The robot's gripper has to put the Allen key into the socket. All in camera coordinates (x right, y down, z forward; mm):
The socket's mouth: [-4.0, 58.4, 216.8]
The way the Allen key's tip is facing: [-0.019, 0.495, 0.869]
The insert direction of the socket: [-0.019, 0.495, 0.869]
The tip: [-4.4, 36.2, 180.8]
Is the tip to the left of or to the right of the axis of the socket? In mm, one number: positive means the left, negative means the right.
1.2

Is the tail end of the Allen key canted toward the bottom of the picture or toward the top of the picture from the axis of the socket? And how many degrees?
0°

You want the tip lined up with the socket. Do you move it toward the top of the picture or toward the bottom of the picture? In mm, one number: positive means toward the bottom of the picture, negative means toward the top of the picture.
1.5
